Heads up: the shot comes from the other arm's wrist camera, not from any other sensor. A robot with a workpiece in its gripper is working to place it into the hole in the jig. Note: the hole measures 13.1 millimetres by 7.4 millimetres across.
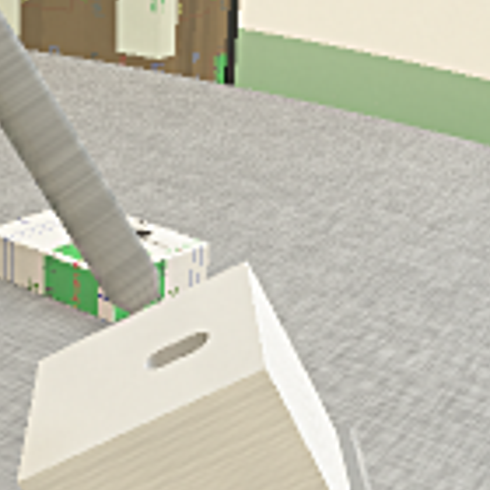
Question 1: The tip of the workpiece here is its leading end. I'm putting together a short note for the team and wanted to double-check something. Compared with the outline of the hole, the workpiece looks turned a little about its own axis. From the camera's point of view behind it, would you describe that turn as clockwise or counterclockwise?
Counterclockwise

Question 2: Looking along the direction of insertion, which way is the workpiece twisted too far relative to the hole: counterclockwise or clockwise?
counterclockwise

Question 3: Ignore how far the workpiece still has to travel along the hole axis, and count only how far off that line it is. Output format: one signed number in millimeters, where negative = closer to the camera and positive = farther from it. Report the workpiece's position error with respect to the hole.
-4.6

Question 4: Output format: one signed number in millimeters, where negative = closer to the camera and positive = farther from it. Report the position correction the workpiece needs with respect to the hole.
4.6
